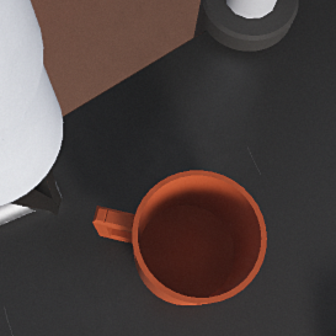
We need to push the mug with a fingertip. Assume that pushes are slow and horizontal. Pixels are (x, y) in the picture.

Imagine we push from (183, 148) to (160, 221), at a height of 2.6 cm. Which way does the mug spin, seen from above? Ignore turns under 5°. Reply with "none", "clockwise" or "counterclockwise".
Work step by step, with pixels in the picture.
In the picture, it goes mostly down.
The center of mass is at (183, 244).
The push's line passes left of the center of mass.
Pushing down, left of the center of mass, turns it counterclockwise.
Answer: counterclockwise
